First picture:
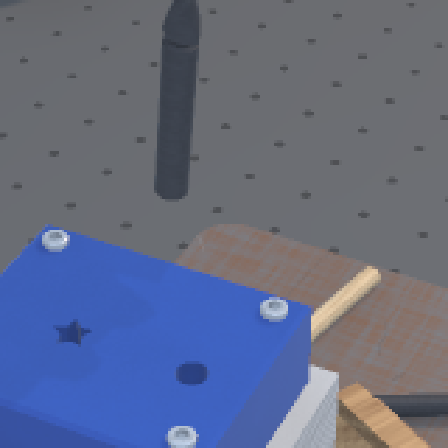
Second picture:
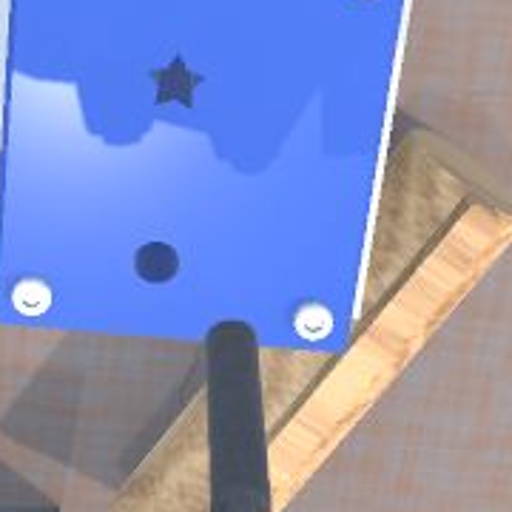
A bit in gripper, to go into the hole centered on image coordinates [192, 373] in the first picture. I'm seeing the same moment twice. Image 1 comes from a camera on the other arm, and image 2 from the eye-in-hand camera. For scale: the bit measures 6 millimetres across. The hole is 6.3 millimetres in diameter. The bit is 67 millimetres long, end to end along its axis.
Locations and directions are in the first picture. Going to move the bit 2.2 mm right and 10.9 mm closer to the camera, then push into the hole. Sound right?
Not yet. Tilt the bit's tail end 5° left, pivoting on its leading end. Then make that move, and guide it straight in.
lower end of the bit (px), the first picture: x=171, y=192
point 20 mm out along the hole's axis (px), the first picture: x=188, y=290
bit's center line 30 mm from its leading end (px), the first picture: x=180, y=39
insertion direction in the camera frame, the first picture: [-0.01, 0.67, 0.74]
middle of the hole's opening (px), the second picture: x=156, y=262
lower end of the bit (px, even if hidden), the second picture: x=231, y=338
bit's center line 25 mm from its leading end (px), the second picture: x=239, y=481
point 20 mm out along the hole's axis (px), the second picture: x=153, y=333
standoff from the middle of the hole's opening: 33.0 mm
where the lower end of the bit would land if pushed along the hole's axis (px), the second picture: x=224, y=219
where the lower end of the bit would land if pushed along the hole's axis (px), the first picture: x=178, y=334
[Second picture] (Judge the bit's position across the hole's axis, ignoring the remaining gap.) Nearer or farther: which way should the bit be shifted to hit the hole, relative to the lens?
Farther
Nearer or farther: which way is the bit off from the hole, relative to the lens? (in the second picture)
Nearer
